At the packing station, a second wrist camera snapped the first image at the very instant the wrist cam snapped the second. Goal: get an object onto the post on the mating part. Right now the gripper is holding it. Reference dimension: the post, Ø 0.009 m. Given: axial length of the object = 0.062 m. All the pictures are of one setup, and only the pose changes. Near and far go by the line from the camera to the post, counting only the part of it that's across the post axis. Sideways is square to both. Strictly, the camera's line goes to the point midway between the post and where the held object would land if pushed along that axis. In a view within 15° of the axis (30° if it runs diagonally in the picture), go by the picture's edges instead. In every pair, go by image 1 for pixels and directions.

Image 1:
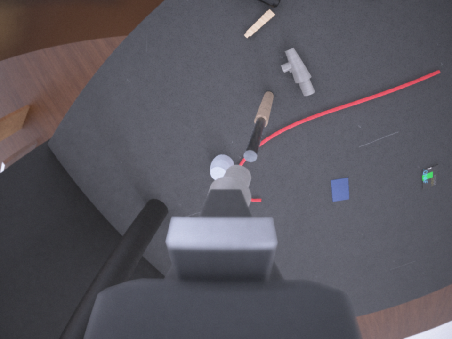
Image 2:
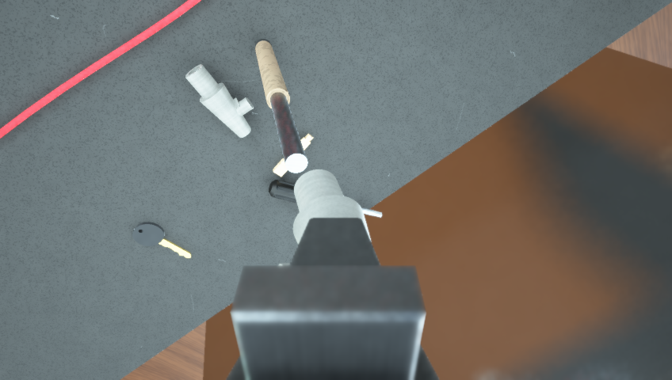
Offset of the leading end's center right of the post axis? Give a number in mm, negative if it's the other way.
-3.1
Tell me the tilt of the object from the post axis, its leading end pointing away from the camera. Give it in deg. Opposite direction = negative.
2
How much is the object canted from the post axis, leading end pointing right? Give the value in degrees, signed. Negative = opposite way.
2
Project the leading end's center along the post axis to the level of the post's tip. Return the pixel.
x=244, y=158

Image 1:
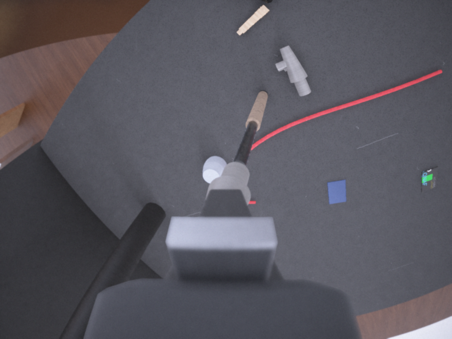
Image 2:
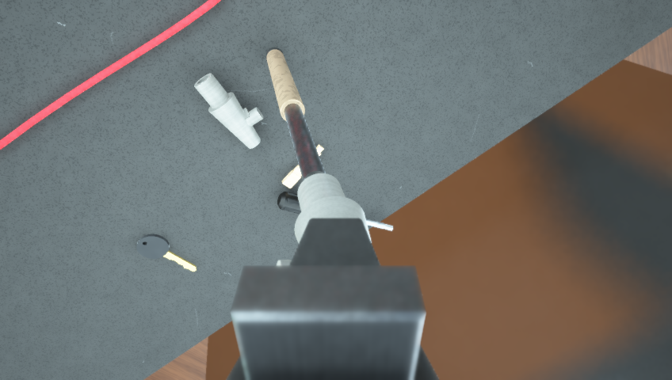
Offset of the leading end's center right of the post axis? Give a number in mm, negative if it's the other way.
0.0
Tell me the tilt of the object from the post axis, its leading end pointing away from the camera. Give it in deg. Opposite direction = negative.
0
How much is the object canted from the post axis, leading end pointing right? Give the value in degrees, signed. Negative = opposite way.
0
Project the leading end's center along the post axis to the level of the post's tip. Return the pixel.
x=238, y=166

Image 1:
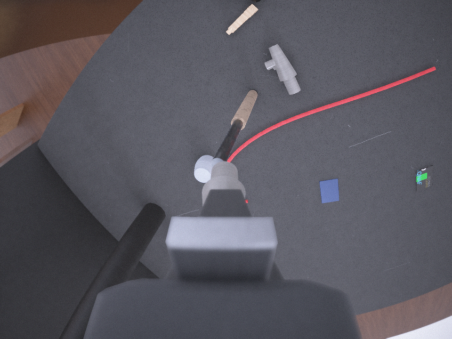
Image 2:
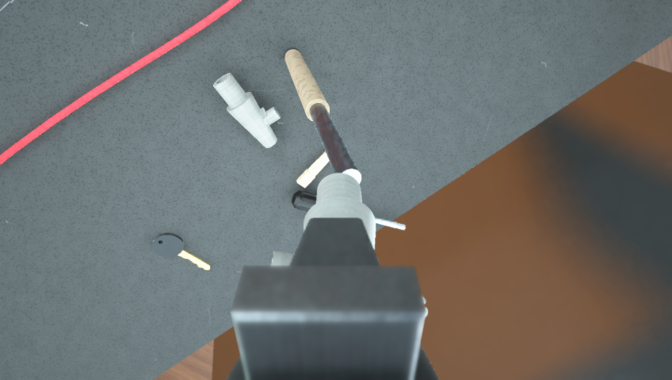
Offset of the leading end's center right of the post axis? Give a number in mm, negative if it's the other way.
5.5
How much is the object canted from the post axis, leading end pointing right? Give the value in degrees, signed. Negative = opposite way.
-11
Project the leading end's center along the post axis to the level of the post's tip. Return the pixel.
x=227, y=165

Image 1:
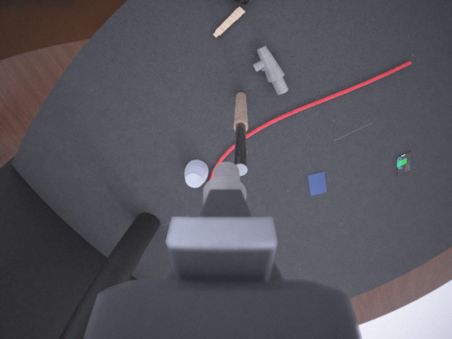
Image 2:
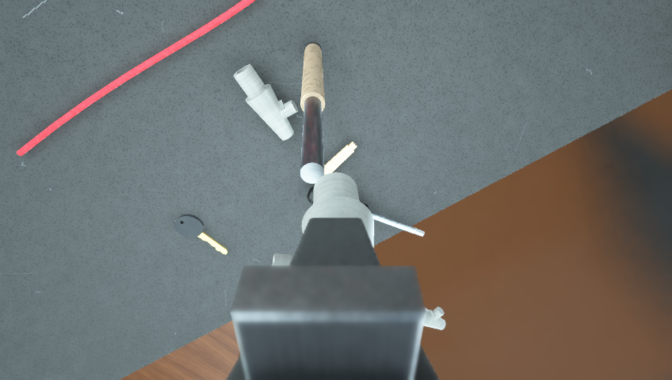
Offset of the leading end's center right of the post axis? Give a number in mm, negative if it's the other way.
-8.1
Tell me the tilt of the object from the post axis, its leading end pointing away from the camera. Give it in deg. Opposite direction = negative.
0
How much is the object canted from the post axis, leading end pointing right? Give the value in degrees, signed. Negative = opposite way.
0
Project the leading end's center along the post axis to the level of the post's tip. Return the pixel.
x=227, y=165
